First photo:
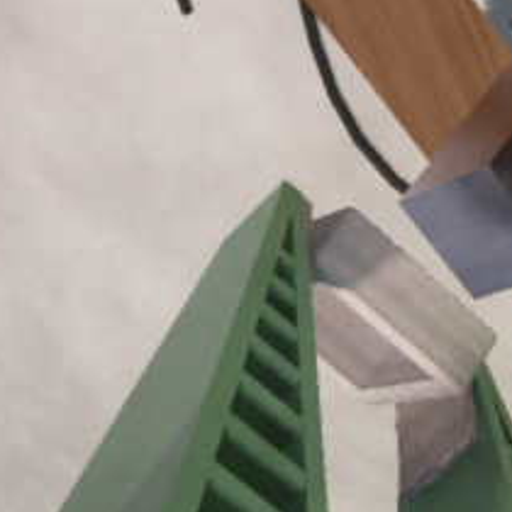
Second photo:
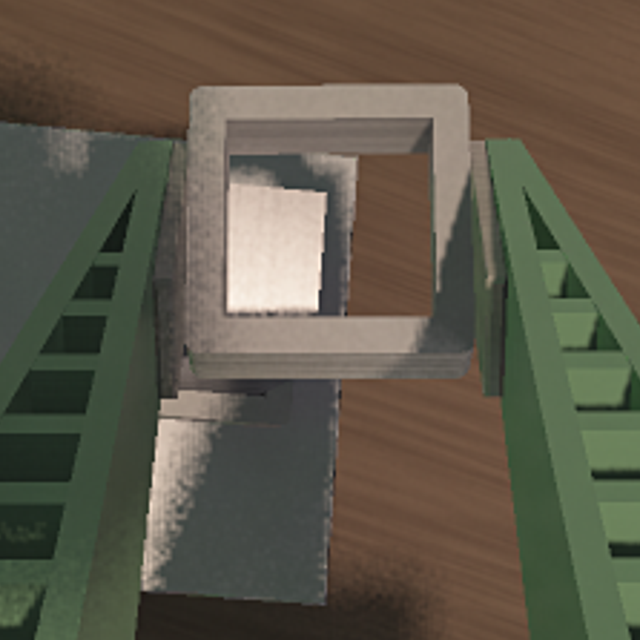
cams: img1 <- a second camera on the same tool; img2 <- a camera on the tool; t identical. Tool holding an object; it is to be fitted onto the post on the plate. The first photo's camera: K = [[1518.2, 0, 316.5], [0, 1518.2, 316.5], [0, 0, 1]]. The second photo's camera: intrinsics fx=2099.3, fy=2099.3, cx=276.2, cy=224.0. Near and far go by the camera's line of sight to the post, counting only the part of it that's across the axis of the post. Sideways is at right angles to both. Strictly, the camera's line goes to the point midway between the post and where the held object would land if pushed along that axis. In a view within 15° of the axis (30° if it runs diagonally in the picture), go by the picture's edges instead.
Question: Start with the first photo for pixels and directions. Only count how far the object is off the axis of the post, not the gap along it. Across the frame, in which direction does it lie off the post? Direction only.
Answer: left
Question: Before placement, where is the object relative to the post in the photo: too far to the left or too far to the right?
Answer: It's too far to the left.
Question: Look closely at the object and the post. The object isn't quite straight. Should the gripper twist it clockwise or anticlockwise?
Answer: clockwise
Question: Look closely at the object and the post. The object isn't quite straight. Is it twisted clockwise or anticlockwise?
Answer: anticlockwise
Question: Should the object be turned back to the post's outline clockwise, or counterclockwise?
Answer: clockwise
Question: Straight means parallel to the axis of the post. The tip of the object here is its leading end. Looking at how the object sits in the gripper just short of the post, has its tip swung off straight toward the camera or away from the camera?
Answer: Its tip has swung 14° toward the camera.
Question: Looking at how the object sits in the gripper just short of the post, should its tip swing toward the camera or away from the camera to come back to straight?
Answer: Its tip should swing 14° away from the camera.
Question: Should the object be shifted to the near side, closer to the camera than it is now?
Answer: No
